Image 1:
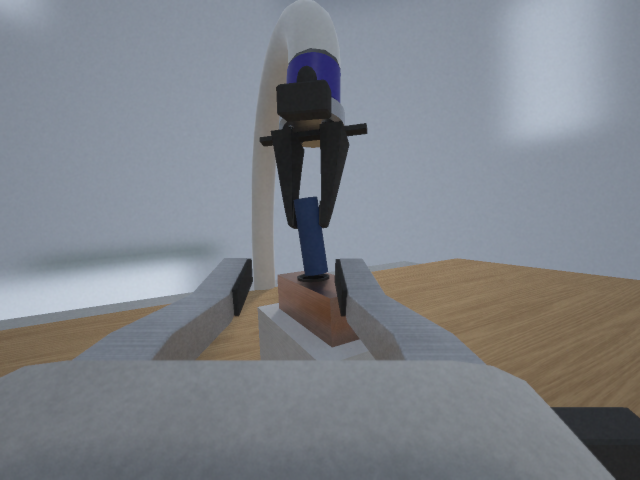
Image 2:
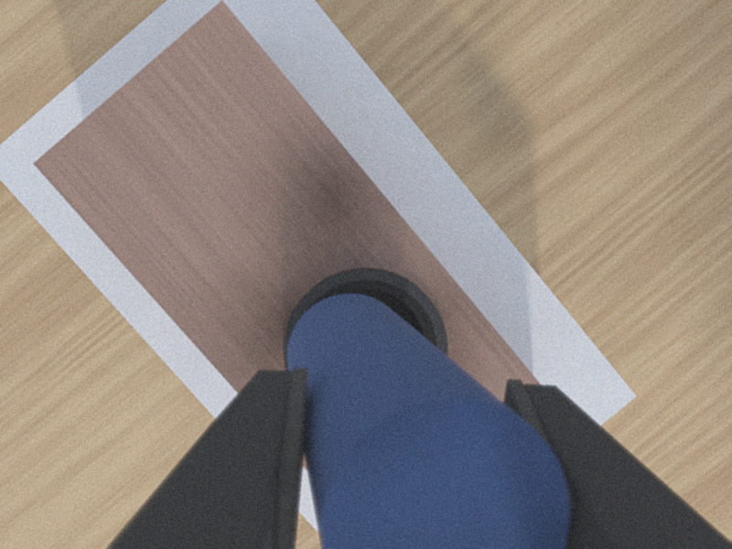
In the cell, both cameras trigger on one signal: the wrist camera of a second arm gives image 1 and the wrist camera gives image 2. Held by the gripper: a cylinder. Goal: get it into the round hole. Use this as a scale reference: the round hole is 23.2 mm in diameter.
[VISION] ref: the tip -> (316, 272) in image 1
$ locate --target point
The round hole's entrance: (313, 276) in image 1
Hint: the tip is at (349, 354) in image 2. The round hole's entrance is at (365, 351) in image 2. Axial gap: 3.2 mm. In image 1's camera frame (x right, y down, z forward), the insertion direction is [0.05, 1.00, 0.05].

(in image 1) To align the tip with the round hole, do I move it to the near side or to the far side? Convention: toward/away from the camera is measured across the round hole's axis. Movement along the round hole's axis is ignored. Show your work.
Image 1: tip at (316, 272), round hole at (313, 276)
Image 2: tip at (349, 354), round hole at (365, 351)
Let g be the gap along the axis, d the offset away from image 1's camera, and s the offset to the right in image 1
s ≈ 3.1 mm
In image 1 it looks 3.0 mm out along the axis: 0.98 g + 0.21 d = 3.0
In image 2 it looks 0.0 mm out along the axis: 0.21 g + 0.98 d + 0.01 s = 0.0
Solving: g = 3.2 mm, d = -0.7 mm
Final answer: Far side
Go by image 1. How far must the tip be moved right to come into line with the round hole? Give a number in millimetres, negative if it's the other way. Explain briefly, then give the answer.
Tip at (316, 272), round hole at (313, 276)
Gap along the axis ≈ 3.2 mm
Pushed straight in, it lands at (316, 276)
Its miss has a component of 3.2 px right
Scale that way ≈ 1.04 px/mm
Offset = 3.2 / 1.04 = 3.1 mm
Final answer: -3.1
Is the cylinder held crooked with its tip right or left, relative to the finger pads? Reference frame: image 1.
Right
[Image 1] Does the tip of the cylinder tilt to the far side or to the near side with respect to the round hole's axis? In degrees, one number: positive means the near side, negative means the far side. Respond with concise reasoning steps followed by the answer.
If it were straight, the cylinder would be seen about 79° from end-on
It's seen about 80° from end-on
Its back end leans 80 - 79 = 1° to the far side, so its tip points to the near side
Final answer: 1
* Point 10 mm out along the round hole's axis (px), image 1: (312, 265)
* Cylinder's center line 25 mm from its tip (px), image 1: (312, 247)
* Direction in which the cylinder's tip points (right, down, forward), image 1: [0.15, 0.99, 0.03]
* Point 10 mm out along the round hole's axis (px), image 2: (368, 363)
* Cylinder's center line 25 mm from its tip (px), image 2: (369, 389)
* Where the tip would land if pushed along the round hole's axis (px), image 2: (348, 351)
